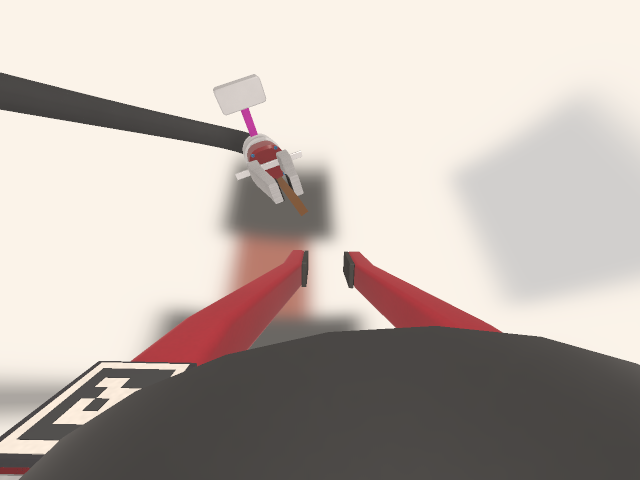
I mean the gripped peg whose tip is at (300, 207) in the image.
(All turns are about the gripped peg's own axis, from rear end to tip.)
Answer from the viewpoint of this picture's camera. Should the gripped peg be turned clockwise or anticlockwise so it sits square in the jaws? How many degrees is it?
clockwise, 15°

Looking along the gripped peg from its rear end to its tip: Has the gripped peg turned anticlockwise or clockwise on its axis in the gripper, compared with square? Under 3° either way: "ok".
clockwise
